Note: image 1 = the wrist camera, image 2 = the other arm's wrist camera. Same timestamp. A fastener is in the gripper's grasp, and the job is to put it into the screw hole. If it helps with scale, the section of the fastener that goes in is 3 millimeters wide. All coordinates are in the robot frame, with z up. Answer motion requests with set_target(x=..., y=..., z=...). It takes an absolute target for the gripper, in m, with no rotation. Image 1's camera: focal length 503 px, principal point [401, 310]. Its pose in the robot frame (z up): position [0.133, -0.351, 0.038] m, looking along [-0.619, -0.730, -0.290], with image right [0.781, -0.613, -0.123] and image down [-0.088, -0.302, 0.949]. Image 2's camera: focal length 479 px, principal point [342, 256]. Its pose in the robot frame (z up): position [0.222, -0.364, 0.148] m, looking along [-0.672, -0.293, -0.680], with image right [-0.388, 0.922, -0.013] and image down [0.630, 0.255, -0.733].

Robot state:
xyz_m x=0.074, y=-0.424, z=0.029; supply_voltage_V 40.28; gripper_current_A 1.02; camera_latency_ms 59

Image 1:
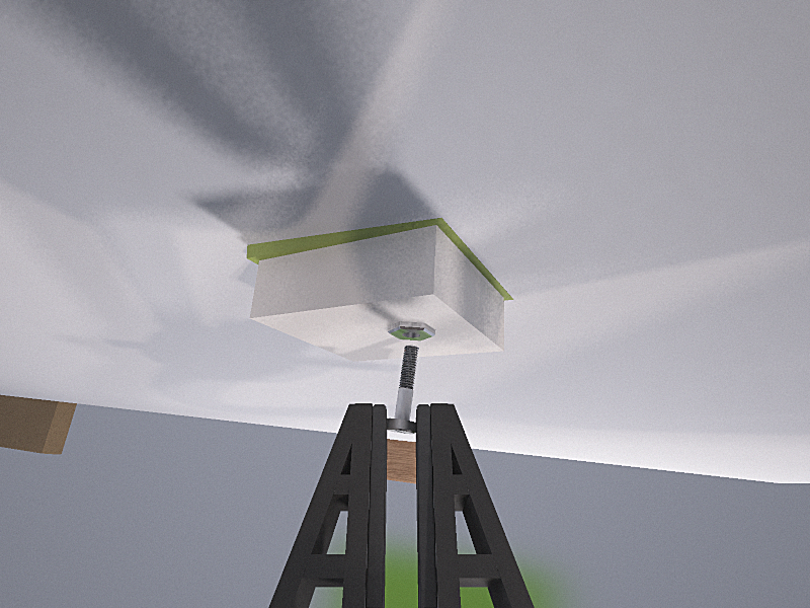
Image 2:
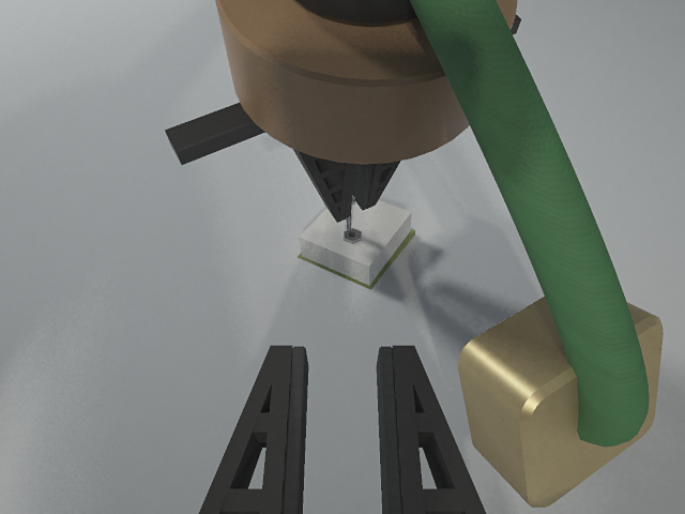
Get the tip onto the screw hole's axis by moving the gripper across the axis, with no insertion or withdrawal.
set_target(x=0.076, y=-0.421, z=0.029)
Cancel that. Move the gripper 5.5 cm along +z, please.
set_target(x=0.074, y=-0.424, z=0.084)
